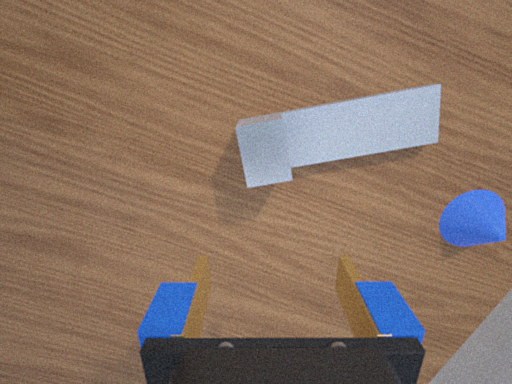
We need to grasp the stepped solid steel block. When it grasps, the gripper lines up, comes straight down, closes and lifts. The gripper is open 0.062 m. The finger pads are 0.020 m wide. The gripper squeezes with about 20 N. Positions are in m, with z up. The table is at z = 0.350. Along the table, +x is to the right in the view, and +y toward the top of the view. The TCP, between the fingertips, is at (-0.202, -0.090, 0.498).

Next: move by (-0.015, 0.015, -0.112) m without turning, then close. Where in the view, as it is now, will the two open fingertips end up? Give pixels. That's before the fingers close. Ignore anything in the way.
(212, 173) and (285, 173)

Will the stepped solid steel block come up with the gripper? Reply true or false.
false
